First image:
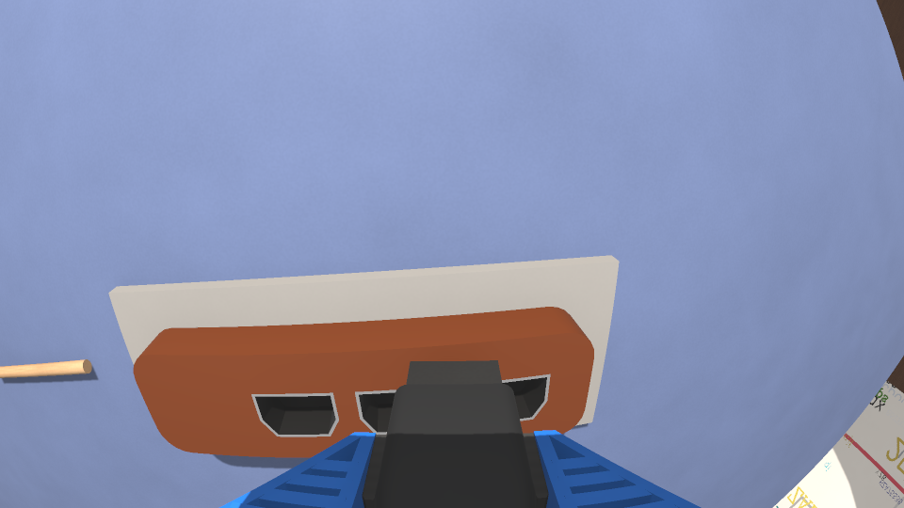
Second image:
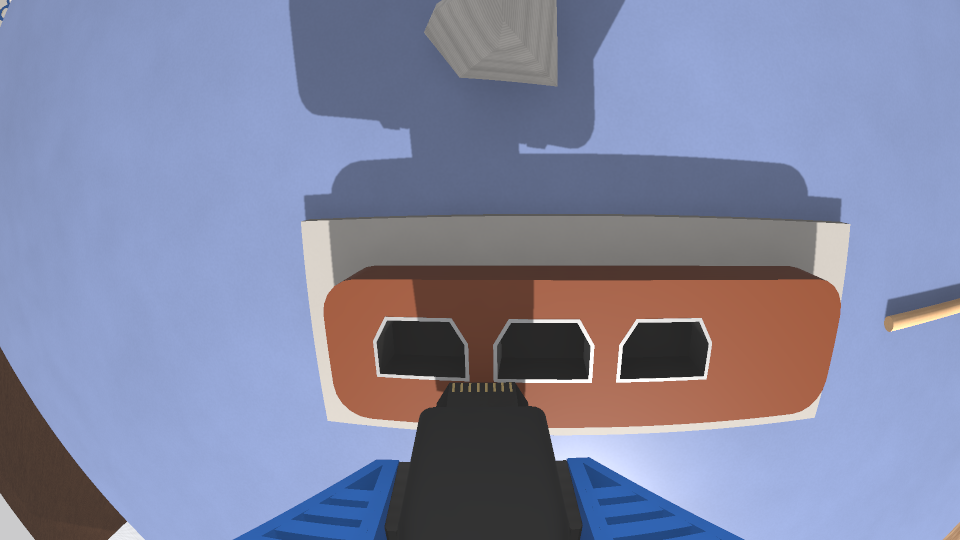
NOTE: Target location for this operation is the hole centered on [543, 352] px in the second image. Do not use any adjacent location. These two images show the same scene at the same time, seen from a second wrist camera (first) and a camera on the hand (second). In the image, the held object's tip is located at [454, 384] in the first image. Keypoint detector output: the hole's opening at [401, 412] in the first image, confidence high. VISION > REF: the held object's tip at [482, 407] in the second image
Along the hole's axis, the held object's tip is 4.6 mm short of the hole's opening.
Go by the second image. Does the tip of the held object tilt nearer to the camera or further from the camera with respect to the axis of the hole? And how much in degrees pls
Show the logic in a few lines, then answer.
If it were straight, the held object would be seen about 31° from end-on
It's seen about 34° from end-on
Its back end leans 34 - 31 = 3° further from the camera, so its tip points nearer to the camera
So: nearer, 3°
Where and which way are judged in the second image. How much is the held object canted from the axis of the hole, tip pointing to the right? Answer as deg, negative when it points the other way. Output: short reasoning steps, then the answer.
Tip at [482, 407]
30 mm back along its center line: [483, 506]
If it were straight, that would be at [461, 497]
The difference has a component of 22.8 px to the right
At about 6.22 px/mm, that's 22.8 / 6.22 = 3.7 mm
Its back end leans asin(3.7 / 30) = 7° that way, so its tip points to the left
So: -7
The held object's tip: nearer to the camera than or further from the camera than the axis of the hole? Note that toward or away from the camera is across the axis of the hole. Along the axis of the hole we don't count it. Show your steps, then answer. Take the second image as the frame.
The second image: tip at [482, 407], hole at [543, 352]
The first image: tip at [454, 384], hole at [401, 412]
Let g be the gap along the axis, d the offset away from the second image's camera, and s the offset to the right in the second image
s ≈ -11.9 mm
In the second image it looks 11.6 mm out along the axis: 0.39 g + 0.91 d + 0.14 s = 11.6
In the first image it looks -6.2 mm out along the axis: 0.65 g - 0.76 d - 0.03 s = -6.2
Solving: g = 4.6 mm, d = 12.6 mm
So: further
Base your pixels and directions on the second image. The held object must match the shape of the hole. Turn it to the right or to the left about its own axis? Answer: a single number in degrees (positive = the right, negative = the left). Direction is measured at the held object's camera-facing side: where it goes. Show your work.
Across its tip, its midline runs from [437, 407] to [527, 406]
Matched to the hole, that would run from [437, 407] to [527, 405]
So it's rolled about 1° to the right
So: -1
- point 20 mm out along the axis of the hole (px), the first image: [404, 470]
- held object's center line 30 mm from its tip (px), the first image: [455, 477]
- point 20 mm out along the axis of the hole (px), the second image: [545, 396]
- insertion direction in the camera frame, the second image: [0.12, -0.22, 0.97]
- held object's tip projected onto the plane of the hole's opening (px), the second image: [484, 397]
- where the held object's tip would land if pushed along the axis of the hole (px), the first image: [451, 372]
